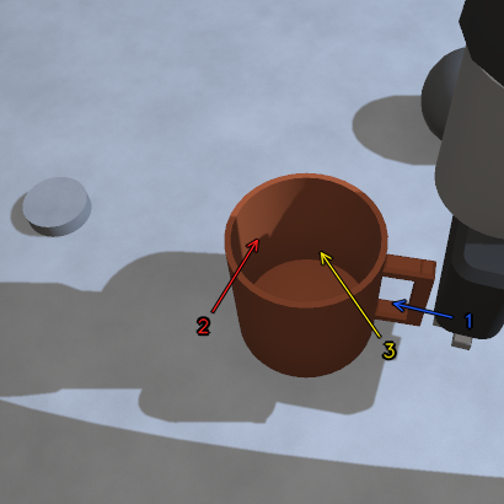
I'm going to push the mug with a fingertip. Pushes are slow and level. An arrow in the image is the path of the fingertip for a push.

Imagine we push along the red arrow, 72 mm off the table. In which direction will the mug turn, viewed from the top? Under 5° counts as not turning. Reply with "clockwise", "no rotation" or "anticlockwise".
clockwise
